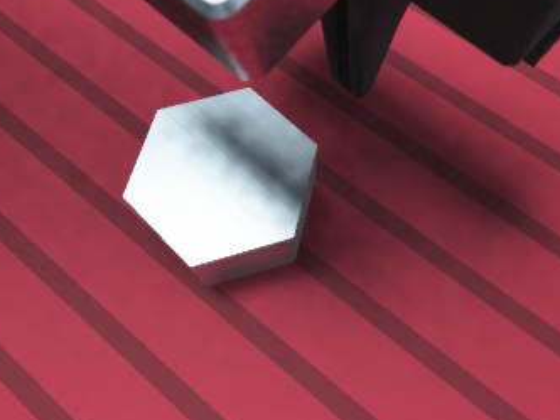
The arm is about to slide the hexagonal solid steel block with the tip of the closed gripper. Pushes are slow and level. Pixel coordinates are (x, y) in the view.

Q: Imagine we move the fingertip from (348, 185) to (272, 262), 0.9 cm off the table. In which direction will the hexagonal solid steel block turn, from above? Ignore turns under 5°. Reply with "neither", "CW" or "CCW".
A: CW
